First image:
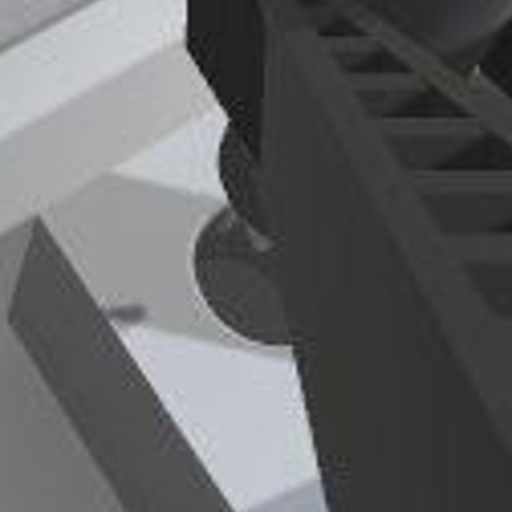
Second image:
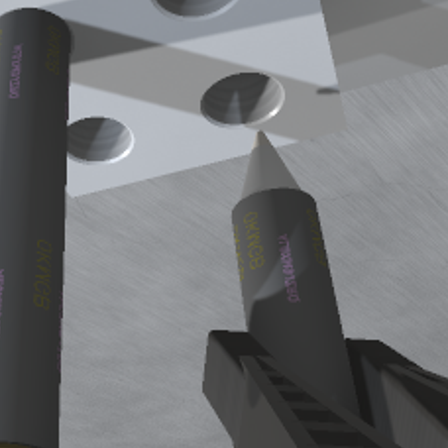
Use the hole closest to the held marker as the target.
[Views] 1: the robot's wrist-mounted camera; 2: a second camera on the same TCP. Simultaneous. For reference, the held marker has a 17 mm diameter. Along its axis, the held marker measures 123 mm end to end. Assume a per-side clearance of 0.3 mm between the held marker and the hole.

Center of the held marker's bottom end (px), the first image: (259, 244)
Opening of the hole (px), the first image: (266, 269)
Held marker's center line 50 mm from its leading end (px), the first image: (367, 45)
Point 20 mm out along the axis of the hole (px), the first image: (306, 209)
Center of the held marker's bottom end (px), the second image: (259, 133)
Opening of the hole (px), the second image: (242, 101)
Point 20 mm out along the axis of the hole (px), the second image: (251, 170)
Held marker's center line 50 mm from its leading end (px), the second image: (295, 340)
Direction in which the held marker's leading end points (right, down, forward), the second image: [0.03, -0.85, 0.52]
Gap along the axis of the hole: 9.3 mm
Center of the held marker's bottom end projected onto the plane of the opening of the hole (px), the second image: (254, 102)
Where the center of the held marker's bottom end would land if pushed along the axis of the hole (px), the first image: (242, 270)

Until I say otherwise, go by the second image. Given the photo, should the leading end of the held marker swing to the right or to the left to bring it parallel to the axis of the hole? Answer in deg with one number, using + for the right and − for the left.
+1

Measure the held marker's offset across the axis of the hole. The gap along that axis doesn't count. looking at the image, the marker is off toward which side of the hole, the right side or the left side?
the right side

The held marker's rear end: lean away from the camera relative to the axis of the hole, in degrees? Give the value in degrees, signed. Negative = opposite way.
+1
